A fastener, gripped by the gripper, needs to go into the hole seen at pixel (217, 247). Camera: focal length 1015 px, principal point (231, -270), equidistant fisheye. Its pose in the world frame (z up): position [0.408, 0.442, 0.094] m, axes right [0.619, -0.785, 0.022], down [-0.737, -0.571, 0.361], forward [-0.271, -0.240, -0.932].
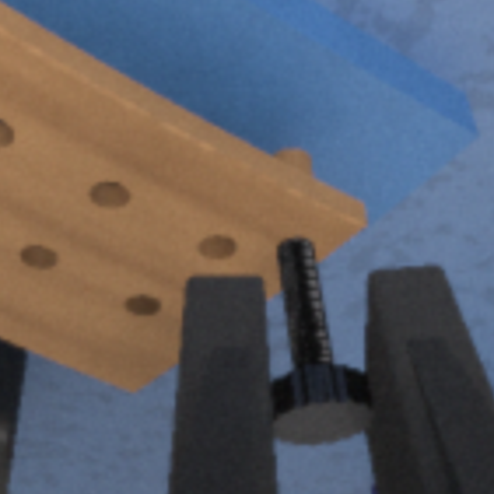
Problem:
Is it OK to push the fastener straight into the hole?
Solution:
Not yet. Swing the fastener's back end 2.9° left and 4.3° closer to the camera, pivoting on its tip. Shift the fastener 8.1 mm left and 7.0 mm farther from the camera. Then push it straight in.
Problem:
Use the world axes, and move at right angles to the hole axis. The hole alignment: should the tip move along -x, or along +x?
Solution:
-x
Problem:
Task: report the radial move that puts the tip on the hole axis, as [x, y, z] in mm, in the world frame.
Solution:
[-10.6, 1.5, 0.0]
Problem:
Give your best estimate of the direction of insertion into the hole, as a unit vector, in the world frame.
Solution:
[0.00, 0.00, -1.00]
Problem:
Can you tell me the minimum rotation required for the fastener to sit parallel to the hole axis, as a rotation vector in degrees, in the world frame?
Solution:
[-5, 1, 0]
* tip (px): (294, 247)
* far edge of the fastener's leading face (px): (294, 257)
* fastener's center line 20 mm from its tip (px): (321, 418)
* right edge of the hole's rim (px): (237, 246)
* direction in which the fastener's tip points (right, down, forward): [-0.08, -0.43, 0.90]
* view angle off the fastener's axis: 55.1°
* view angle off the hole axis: 50.4°
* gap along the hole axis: 6.3 mm
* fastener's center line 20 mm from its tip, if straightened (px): (310, 412)
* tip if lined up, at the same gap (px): (218, 291)
